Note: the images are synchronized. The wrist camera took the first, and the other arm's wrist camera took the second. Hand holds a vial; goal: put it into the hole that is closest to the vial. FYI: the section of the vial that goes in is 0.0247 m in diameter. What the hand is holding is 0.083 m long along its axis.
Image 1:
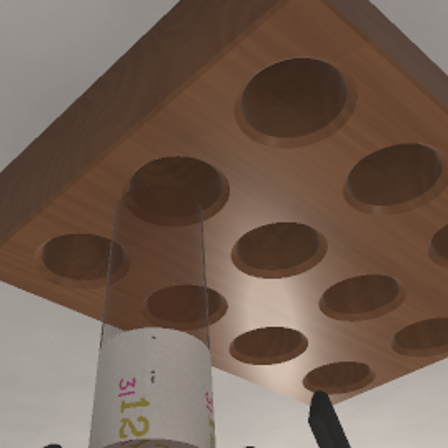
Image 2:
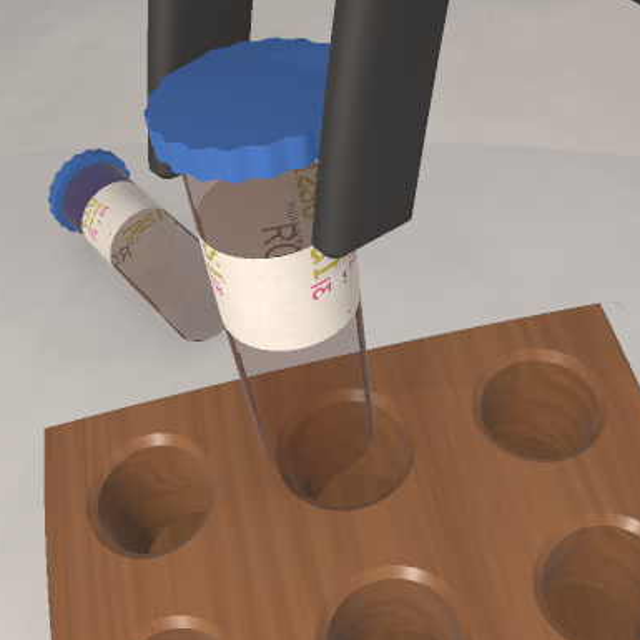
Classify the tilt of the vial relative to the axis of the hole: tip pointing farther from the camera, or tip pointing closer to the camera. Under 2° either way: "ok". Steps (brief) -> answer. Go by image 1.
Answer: If it were straight, the vial would be seen about 52° from end-on
It's seen about 49° from end-on
Its back end leans 52 - 49 = 3° closer to the camera, so its tip points farther from the camera
So: Farther
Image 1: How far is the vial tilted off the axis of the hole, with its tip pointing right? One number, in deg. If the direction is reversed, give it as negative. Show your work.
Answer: Tip at [158, 212]
50 mm back along its center line: [153, 401]
If it were straight, that would be at [160, 406]
The difference has a component of 6.5 px left
At about 4.8 px/mm, that's 6.5 / 4.8 = 1.4 mm
Its back end leans asin(1.4 / 50) = 2° that way, so its tip points right
So: 2
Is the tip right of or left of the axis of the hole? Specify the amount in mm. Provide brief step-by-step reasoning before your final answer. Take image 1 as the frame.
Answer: Tip at [158, 212], hole at [176, 193]
Gap along the axis ≈ 4.6 mm
Pushed straight in, it lands at [158, 199]
Its miss has a component of 17.8 px left
Scale that way ≈ 3.49 px/mm
Offset = 17.8 / 3.49 = 5.1 mm
So: 5.1 mm left
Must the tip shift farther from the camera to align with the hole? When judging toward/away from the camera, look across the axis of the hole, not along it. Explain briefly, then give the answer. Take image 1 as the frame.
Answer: Image 1: tip at [158, 212], hole at [176, 193]
Image 2: tip at [317, 432], hole at [345, 447]
Let g be the gap along the axis, d the offset away from image 1's camera, and s the offset to the right in image 1
s ≈ -5.1 mm
In image 1 it looks 4.9 mm out along the axis: 0.77 g + 0.63 d + 0.01 s = 4.9
In image 2 it looks 4.3 mm out along the axis: 0.52 g - 0.59 d - 0.62 s = 4.3
Solving: g = 4.7 mm, d = 2.2 mm
So: No
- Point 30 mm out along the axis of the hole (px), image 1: [180, 291]
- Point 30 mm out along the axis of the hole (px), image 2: [328, 365]
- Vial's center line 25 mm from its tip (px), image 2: [301, 357]
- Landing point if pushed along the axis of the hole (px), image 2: [320, 443]
